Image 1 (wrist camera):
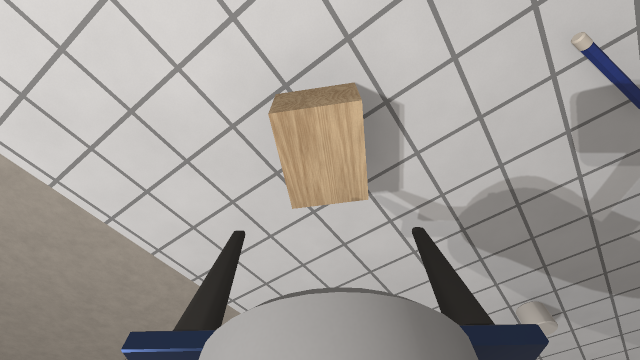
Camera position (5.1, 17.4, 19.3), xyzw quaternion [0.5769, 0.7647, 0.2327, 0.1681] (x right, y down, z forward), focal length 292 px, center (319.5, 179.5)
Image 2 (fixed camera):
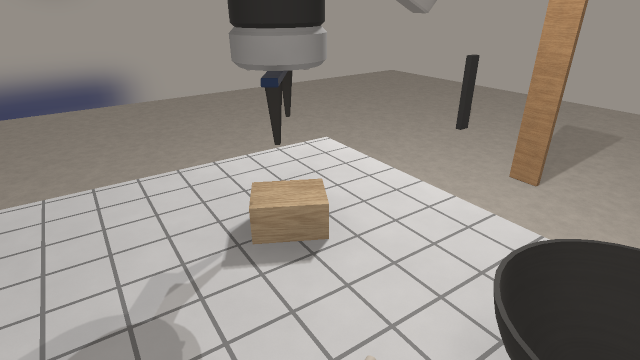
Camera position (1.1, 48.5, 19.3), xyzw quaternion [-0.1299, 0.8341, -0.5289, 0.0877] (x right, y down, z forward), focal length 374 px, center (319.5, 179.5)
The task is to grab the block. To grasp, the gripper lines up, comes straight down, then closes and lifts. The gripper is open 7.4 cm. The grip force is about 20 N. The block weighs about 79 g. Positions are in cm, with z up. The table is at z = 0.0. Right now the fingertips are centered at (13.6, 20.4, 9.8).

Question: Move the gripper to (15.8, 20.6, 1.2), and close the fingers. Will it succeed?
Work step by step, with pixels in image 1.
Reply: Open fingertips: (268, 172) and (369, 170)
Their height above the table: 1.2 cm
Way in: clear.
The fingers overlap it by 2.4 cm from their tips.
Width at the pads: 5.2 cm
Once gripped, the pads press on it head-on.
Weight: about 79 g
Center of mass: (322, 147), 2.3 cm horizontally from the middle of where it's gripped
The pads can hold that.
Answer: Yes.

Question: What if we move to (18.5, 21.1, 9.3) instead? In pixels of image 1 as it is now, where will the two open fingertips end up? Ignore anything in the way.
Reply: (247, 293) and (382, 291)
